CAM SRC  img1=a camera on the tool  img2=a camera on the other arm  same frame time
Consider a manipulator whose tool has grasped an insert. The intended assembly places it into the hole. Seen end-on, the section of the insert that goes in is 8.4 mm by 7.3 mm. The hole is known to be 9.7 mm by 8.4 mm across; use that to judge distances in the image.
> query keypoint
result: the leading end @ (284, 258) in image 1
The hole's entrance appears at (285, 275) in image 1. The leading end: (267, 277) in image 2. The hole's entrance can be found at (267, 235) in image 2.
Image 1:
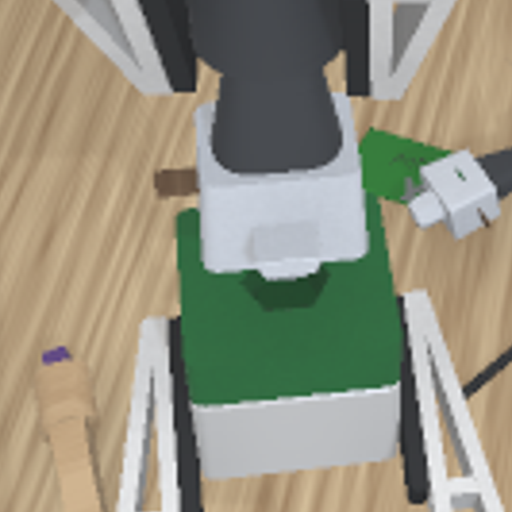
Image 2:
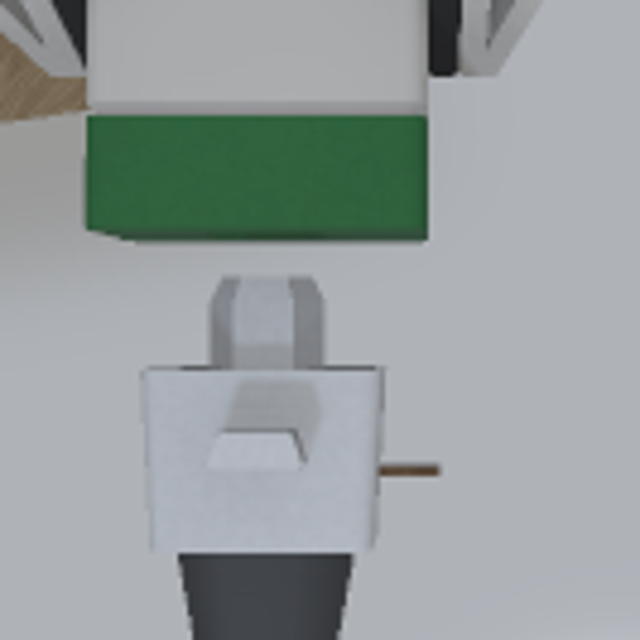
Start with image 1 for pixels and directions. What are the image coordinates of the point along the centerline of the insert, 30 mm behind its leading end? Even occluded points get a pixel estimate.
(271, 59)
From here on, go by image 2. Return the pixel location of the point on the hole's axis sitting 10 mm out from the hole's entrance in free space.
(267, 373)
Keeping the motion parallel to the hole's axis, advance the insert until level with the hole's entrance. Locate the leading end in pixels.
(267, 235)
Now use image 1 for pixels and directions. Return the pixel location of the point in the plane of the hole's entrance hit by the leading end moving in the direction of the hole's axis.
(285, 275)
